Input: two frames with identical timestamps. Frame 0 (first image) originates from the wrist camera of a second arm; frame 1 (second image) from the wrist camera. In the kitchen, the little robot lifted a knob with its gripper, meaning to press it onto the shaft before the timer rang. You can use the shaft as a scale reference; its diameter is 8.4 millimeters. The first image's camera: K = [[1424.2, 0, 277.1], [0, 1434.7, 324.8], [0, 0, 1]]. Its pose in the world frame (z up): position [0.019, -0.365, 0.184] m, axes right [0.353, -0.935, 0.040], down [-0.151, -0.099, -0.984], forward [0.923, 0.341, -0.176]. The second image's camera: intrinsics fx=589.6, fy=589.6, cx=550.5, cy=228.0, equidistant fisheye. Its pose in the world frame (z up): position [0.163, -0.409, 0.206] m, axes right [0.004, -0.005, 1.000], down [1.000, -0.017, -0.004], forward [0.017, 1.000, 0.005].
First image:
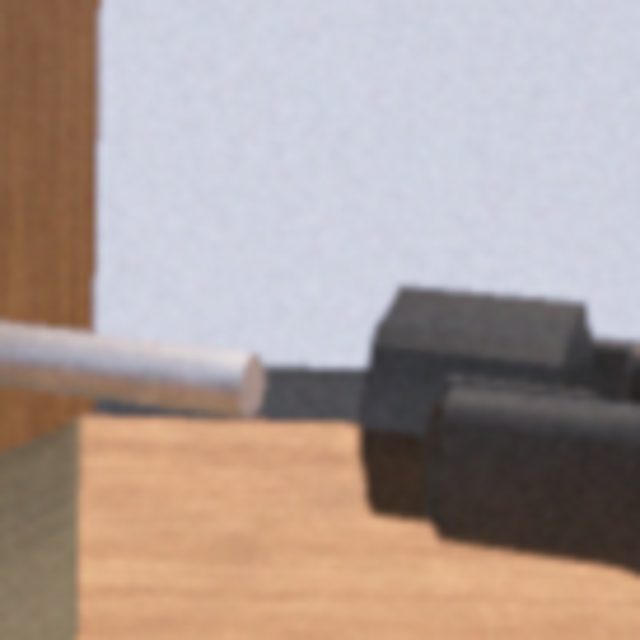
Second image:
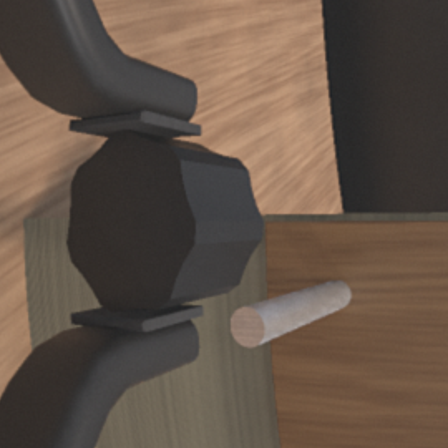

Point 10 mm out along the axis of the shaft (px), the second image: (222, 336)
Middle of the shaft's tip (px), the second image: (247, 327)
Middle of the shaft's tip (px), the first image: (252, 384)
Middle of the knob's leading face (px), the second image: (199, 221)

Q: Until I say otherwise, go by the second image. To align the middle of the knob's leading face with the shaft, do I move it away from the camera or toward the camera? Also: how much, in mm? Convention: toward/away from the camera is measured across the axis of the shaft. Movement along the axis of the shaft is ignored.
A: Away, 9.1 mm

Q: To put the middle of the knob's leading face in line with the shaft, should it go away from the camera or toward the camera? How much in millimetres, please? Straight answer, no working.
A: Away, 9.1 mm

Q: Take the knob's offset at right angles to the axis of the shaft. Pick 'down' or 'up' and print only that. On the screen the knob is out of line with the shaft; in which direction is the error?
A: up

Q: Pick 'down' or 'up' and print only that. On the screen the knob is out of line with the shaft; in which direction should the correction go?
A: down
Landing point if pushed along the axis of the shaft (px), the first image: (183, 375)
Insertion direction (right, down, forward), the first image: [-0.93, -0.10, 0.34]
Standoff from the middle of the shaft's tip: 24.4 mm
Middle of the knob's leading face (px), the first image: (391, 401)
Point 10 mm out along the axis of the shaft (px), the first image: (326, 394)
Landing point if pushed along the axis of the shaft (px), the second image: (265, 220)

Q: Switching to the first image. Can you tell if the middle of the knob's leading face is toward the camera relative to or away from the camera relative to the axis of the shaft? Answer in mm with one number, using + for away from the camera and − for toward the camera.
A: -22.2

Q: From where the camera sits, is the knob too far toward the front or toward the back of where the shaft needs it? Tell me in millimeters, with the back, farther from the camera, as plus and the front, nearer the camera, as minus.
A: -22.2 mm
